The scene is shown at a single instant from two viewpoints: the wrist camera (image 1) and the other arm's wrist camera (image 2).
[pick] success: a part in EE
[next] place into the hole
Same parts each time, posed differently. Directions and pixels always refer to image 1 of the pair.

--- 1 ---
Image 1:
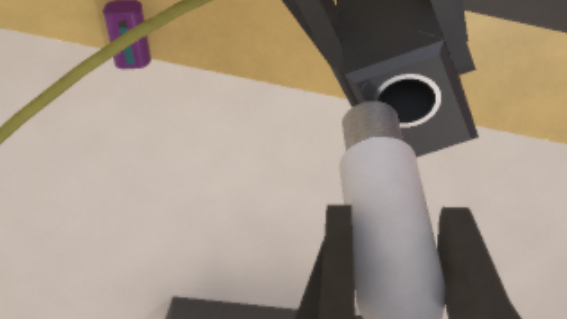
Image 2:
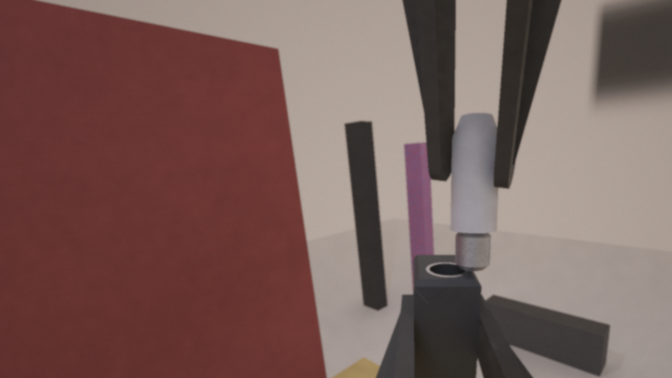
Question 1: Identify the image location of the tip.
(368, 115)
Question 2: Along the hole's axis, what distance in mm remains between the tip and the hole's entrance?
0.6 mm

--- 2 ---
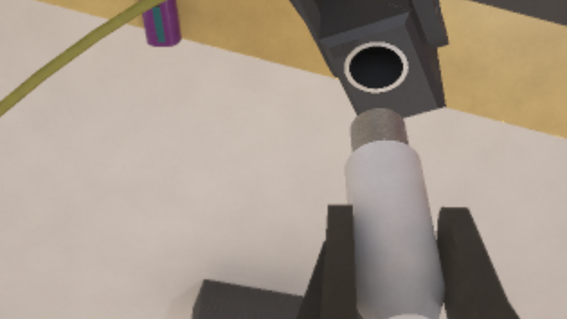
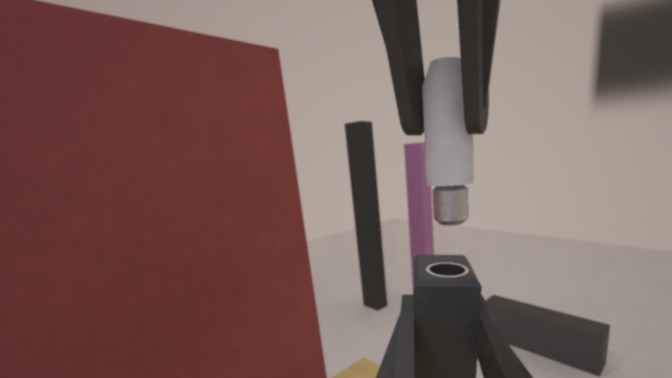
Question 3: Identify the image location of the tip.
(377, 123)
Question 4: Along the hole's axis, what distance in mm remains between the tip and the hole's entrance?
16.6 mm

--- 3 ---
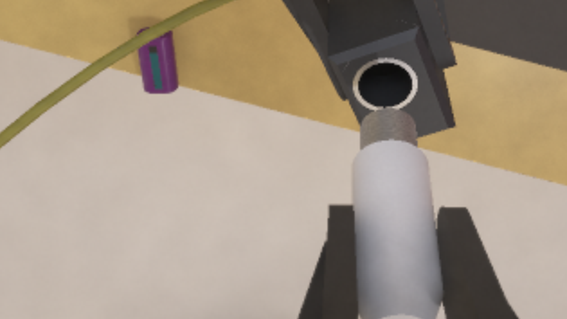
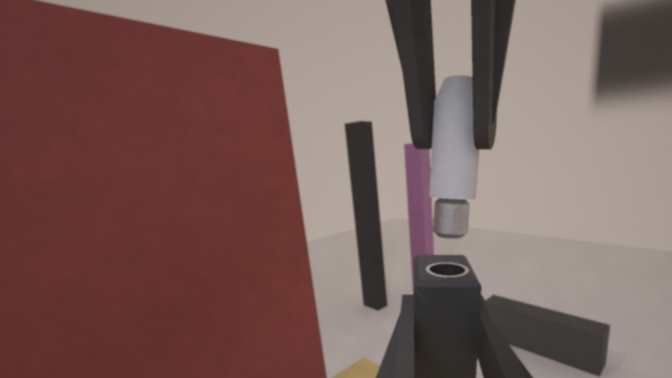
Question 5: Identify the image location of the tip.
(387, 123)
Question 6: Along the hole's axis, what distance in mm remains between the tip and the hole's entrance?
11.8 mm
